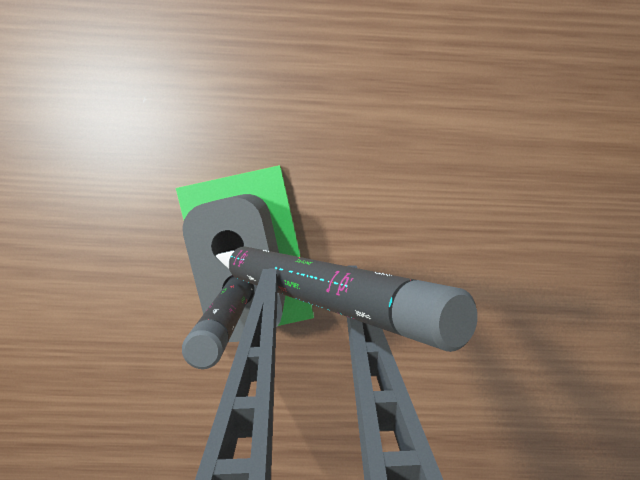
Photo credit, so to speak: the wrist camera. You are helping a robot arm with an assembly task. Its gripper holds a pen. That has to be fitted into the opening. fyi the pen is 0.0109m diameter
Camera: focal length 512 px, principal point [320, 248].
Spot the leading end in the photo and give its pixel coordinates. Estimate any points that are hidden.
[217, 256]
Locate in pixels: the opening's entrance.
[227, 246]
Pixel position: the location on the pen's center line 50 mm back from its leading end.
[277, 272]
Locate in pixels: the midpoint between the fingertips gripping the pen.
[310, 275]
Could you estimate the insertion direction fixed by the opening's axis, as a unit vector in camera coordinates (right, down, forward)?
[-0.03, -0.14, 0.99]
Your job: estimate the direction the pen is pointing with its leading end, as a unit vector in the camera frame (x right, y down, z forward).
[-0.51, -0.08, 0.86]
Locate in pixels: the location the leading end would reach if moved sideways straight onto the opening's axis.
[219, 253]
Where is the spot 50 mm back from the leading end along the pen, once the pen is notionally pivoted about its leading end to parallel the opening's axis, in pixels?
[186, 284]
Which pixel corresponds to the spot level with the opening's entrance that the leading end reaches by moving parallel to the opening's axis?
[226, 248]
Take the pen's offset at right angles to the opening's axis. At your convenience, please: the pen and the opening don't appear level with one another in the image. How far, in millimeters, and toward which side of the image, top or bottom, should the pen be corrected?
Toward the top, 0.9 mm
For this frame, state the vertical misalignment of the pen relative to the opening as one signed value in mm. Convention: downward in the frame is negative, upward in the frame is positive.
-0.9 mm
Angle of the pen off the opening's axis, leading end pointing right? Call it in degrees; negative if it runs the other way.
-29
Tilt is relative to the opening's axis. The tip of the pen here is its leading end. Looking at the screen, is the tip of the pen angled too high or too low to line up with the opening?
Too low
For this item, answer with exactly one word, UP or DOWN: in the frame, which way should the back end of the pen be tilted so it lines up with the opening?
DOWN
